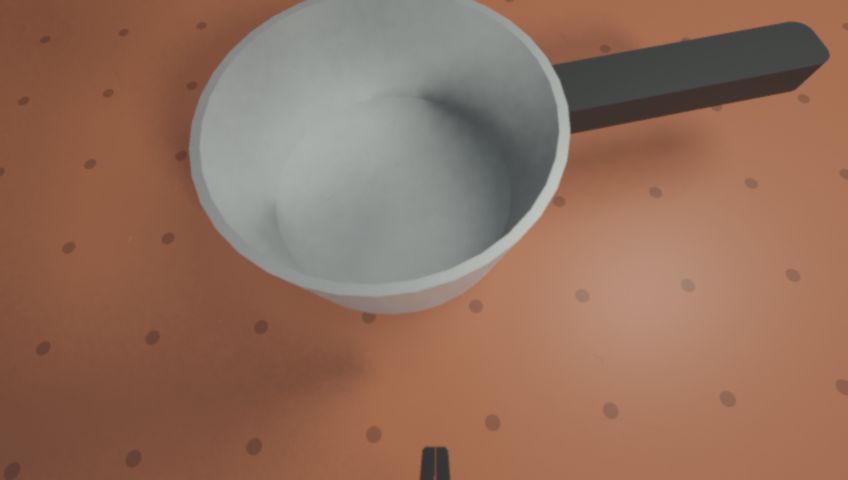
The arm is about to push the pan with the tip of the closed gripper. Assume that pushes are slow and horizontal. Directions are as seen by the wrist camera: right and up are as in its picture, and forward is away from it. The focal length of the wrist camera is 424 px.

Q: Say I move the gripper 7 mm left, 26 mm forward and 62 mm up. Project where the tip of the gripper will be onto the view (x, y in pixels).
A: (414, 242)

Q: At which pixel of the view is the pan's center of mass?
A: (405, 165)

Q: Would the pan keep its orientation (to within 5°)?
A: Yes
